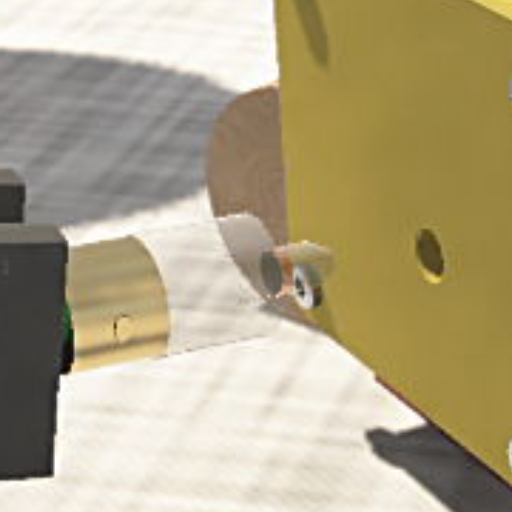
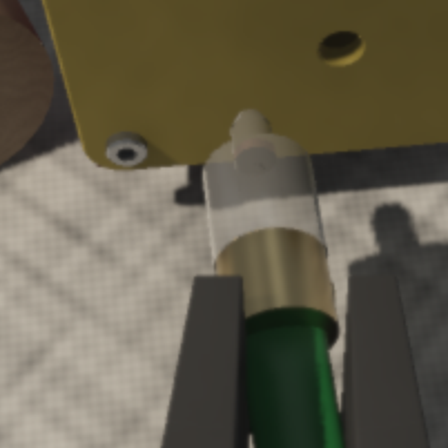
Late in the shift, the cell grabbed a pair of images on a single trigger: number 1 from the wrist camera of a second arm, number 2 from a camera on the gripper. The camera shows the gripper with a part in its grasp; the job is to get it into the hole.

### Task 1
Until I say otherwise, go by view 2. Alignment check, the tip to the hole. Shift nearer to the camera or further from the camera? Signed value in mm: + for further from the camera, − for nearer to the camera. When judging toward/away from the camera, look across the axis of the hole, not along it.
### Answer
-2.6

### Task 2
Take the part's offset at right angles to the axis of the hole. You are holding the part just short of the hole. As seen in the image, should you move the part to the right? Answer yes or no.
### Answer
Yes

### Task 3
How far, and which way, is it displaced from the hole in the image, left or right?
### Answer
11.5 mm left

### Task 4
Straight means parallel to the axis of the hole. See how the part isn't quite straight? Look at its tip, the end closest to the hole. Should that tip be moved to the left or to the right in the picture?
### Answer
Right

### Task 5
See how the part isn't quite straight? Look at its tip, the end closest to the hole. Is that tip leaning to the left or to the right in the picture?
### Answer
Left

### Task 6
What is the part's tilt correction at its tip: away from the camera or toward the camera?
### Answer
The tip needs 3.5° toward the camera.
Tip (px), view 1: (327, 261)
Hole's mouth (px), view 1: (429, 254)
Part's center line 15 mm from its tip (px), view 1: (194, 287)
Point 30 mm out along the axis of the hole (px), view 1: (147, 325)
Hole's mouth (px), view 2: (341, 48)
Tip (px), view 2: (249, 117)
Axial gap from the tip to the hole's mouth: 5.6 mm
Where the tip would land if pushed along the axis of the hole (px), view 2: (244, 79)
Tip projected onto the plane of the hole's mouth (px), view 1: (374, 250)

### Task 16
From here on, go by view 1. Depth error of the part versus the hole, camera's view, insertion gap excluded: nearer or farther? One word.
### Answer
farther

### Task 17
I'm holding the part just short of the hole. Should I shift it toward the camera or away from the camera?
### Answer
I should shift it toward the camera.
